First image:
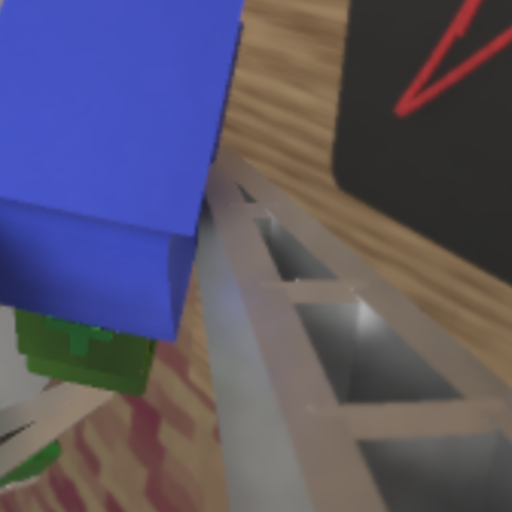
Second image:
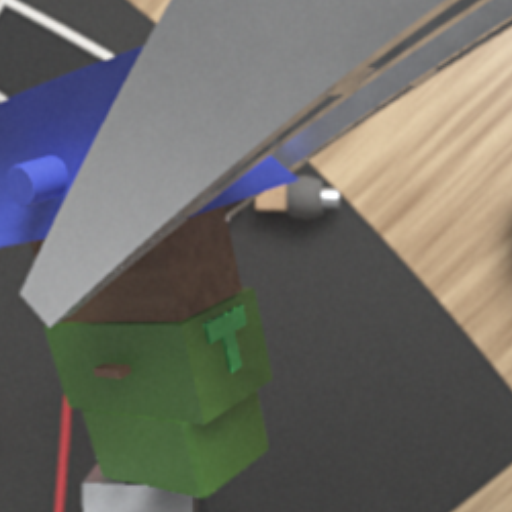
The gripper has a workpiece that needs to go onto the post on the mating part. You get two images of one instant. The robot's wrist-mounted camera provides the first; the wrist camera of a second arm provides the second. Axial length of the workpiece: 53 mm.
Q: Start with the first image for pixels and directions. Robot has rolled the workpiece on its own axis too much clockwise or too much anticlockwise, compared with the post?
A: clockwise
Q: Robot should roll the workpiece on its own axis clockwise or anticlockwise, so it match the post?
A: anticlockwise
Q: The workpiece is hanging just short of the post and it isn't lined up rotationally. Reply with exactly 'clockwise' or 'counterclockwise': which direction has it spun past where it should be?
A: clockwise
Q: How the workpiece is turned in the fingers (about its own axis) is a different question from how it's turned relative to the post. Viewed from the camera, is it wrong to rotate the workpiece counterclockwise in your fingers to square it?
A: No
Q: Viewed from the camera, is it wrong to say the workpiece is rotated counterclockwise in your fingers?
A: Yes
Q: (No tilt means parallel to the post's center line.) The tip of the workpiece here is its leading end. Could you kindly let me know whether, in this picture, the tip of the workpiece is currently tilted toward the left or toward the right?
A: The tip is tilted toward the right.
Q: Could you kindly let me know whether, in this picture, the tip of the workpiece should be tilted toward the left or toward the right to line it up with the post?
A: The tip should be tilted toward the left.
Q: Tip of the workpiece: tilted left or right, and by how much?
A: Right by 14°
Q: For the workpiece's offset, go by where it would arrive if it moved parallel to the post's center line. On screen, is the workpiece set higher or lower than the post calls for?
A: lower
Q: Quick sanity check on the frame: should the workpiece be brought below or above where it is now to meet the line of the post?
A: Above
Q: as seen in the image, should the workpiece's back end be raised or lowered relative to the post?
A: it should be lowered.
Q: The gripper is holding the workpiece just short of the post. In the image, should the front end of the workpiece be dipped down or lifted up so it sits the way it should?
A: up
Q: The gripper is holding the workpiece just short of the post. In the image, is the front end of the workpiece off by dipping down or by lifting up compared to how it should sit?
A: down
